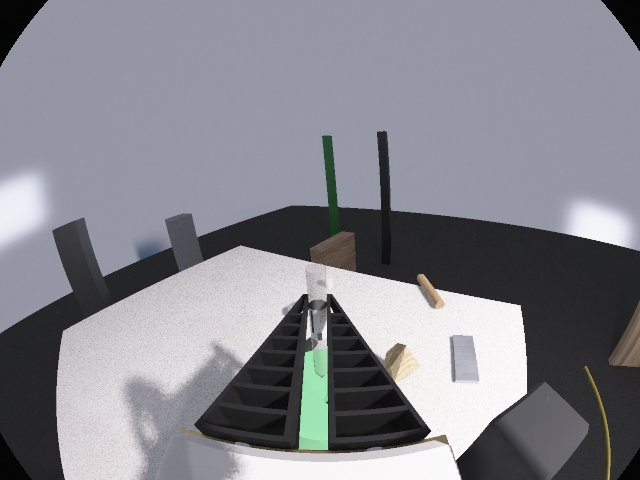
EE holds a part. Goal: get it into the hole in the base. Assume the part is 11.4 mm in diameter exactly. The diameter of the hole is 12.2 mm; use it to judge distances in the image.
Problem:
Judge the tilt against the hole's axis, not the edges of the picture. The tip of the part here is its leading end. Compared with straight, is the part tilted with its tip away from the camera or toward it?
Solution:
It's tilted with its tip away from the camera.

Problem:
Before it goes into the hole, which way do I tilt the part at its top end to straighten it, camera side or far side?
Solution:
Far side

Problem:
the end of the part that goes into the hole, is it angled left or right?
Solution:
left

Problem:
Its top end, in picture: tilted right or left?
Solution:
right

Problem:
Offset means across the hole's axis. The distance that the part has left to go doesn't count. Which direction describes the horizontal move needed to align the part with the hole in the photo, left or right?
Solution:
Right

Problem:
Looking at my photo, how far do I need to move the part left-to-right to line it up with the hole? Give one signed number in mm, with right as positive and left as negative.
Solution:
+3 mm

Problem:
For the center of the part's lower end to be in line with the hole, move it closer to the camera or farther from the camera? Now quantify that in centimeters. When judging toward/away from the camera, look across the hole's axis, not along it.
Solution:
Farther, 0.3 cm

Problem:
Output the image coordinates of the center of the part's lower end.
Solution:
[322, 376]

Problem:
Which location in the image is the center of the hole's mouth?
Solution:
[329, 399]

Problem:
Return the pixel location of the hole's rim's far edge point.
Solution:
[328, 394]

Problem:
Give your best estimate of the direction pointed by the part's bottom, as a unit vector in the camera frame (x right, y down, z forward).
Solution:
[0.03, 0.91, 0.41]

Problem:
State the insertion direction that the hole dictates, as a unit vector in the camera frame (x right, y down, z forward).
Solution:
[0.09, 0.93, 0.36]

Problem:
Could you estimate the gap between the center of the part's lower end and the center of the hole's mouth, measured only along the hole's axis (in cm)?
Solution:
4.3 cm

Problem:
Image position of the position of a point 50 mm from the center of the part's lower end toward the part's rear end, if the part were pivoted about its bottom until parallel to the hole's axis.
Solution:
[315, 333]

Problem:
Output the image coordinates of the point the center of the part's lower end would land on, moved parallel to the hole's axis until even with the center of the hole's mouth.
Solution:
[326, 402]
